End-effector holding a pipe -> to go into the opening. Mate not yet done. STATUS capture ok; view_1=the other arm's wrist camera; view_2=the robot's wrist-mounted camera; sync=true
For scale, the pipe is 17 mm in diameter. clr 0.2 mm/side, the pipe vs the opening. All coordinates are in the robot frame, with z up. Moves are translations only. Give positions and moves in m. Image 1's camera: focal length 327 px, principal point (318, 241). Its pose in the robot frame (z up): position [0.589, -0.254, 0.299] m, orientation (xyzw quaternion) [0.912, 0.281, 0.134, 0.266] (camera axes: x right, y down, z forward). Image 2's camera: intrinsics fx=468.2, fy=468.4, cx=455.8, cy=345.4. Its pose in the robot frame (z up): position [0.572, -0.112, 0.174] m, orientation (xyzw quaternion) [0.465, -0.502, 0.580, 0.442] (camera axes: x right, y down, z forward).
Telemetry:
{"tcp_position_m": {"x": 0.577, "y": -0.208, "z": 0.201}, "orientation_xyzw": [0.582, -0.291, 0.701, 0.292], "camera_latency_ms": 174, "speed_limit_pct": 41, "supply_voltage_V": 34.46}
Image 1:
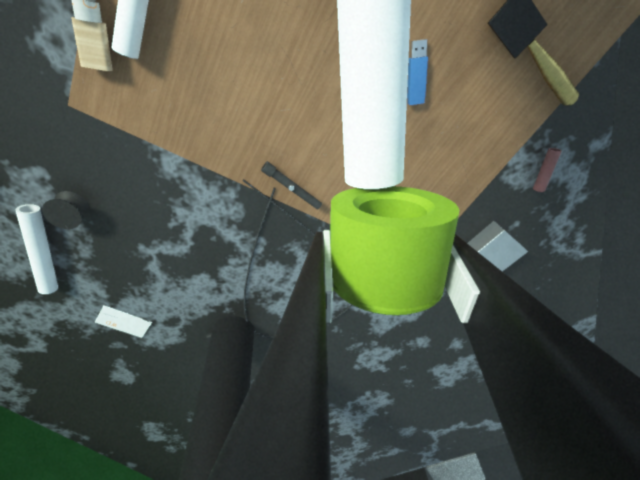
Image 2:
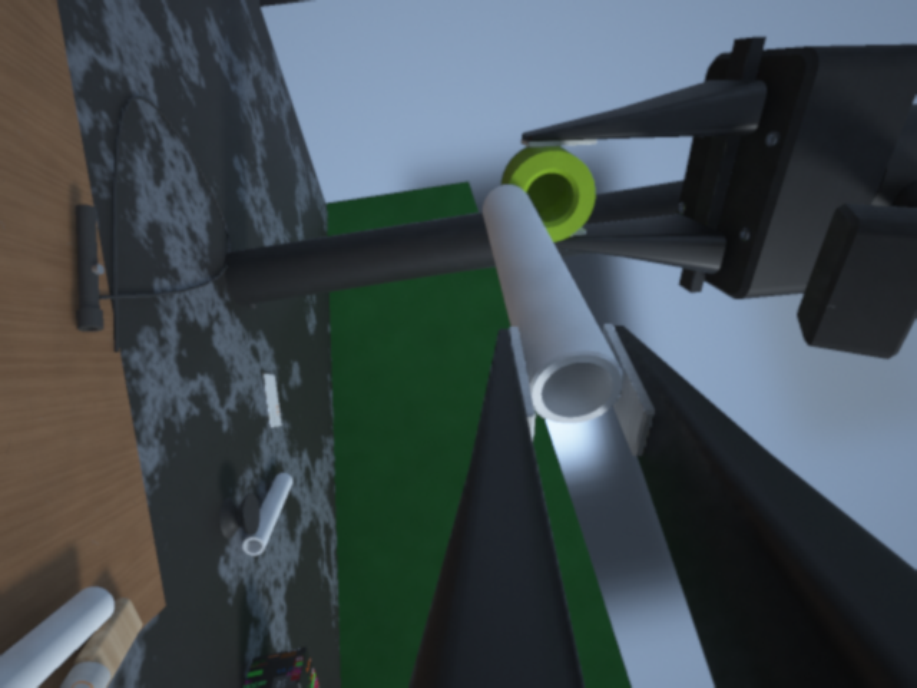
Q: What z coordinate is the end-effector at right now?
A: 0.201 m

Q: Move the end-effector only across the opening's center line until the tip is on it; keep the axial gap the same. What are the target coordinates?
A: {"x": 0.577, "y": -0.205, "z": 0.217}
